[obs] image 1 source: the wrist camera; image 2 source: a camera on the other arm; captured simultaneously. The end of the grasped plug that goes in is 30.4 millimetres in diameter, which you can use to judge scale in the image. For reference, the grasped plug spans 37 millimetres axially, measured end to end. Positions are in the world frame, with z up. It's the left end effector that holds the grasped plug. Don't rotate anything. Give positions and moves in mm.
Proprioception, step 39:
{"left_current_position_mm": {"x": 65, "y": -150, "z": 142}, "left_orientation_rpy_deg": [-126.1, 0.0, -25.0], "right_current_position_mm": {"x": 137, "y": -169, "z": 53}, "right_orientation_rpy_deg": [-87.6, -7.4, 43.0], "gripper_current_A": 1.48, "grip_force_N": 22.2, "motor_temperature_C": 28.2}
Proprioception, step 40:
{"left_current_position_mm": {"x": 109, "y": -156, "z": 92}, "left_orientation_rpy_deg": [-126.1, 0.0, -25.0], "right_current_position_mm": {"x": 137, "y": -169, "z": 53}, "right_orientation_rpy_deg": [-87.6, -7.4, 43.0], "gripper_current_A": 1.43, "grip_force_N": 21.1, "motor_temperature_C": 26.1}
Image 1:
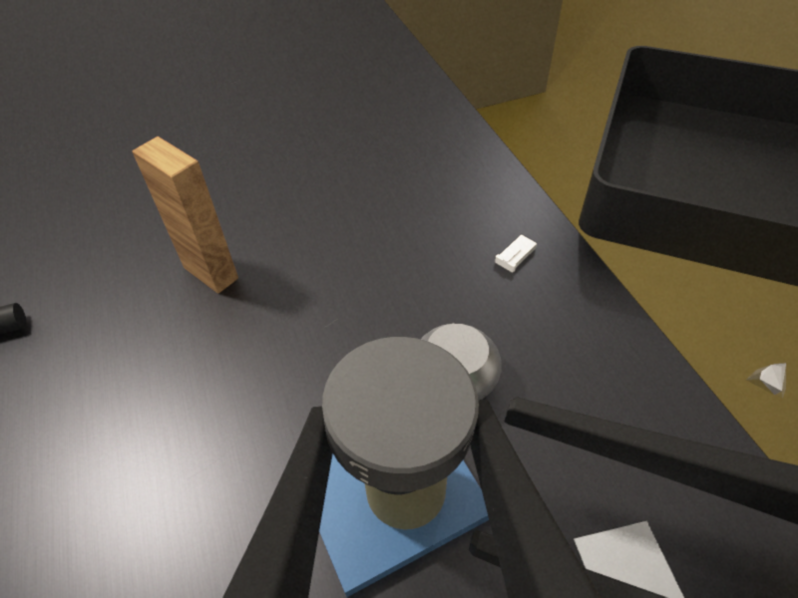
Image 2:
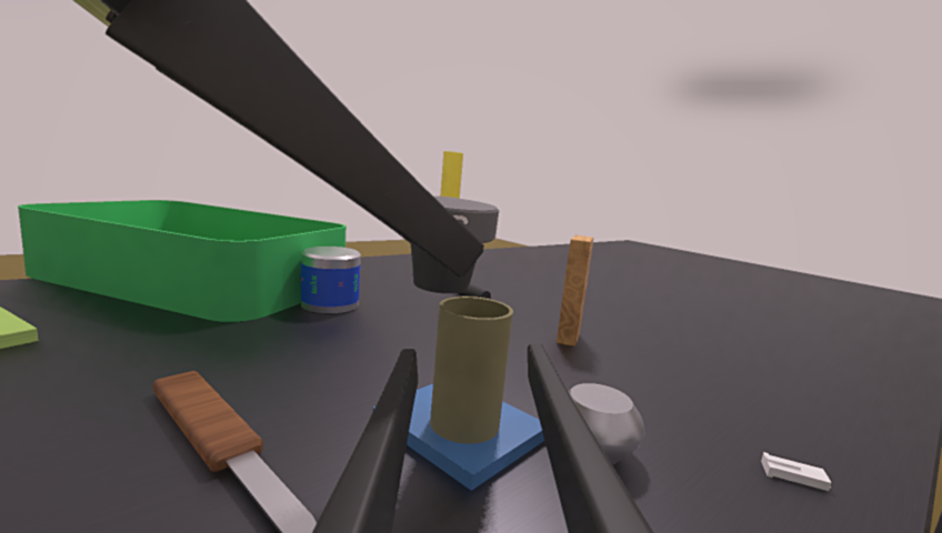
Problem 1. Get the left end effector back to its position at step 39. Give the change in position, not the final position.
{"x": -44, "y": 6, "z": 50}
